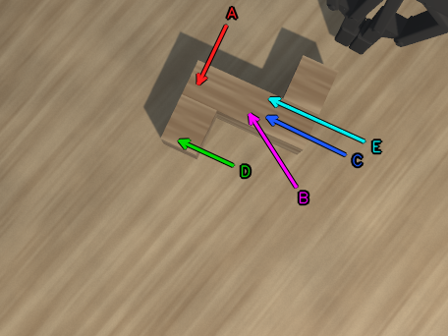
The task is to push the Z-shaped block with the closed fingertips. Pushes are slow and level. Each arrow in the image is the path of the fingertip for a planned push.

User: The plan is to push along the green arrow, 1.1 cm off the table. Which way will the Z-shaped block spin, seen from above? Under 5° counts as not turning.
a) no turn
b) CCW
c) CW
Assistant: c
